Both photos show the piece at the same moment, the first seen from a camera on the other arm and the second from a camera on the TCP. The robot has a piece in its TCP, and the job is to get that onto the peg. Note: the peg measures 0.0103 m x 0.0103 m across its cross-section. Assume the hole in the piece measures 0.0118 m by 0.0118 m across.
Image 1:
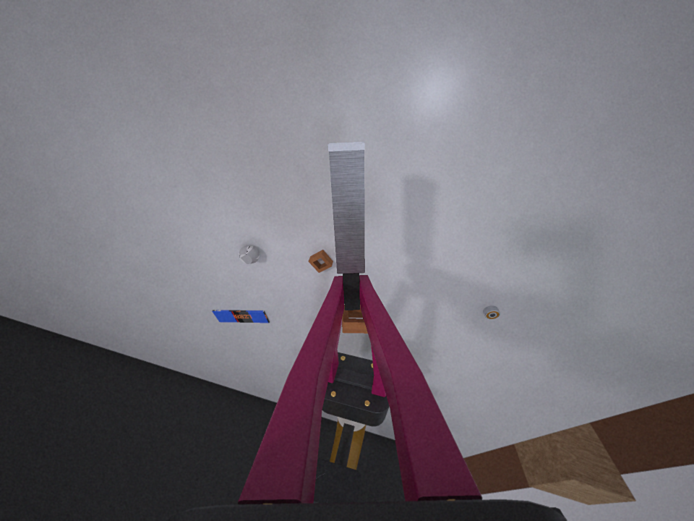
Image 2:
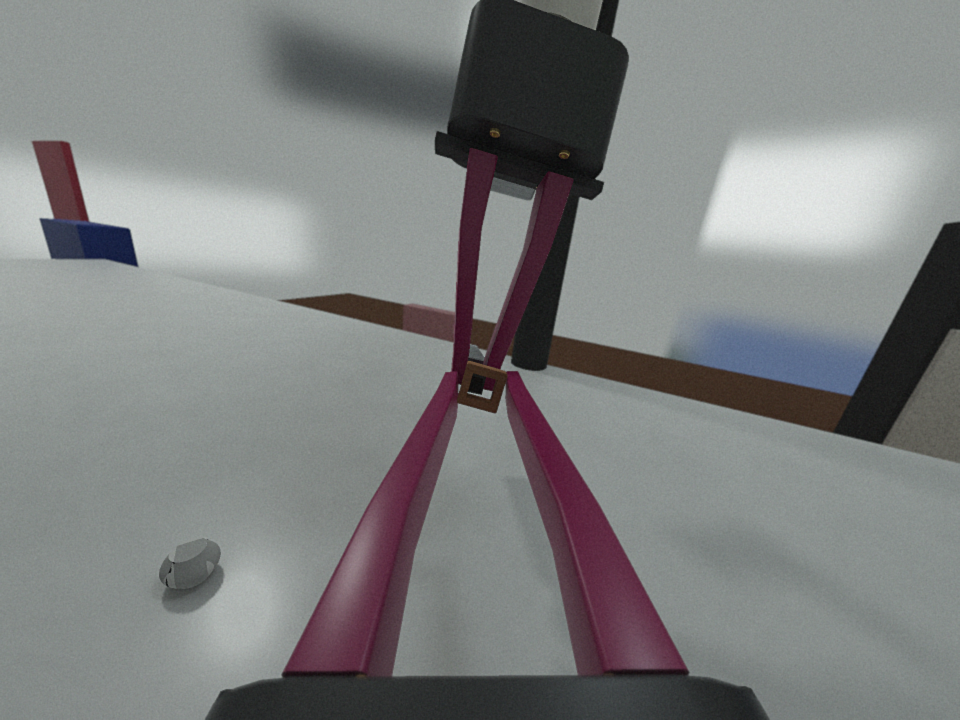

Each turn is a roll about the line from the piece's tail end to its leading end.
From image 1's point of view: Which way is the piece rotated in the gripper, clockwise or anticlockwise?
anticlockwise

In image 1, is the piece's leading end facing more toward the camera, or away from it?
toward

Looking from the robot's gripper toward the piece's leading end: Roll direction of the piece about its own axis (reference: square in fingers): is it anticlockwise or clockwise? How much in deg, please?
clockwise, 16°
